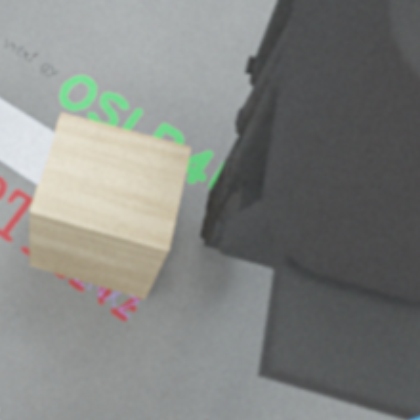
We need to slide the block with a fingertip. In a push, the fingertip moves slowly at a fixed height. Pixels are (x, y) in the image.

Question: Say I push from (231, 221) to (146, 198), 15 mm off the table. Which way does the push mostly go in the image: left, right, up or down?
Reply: left

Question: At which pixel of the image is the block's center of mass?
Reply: (104, 210)

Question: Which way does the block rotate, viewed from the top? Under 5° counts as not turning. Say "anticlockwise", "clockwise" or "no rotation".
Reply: anticlockwise
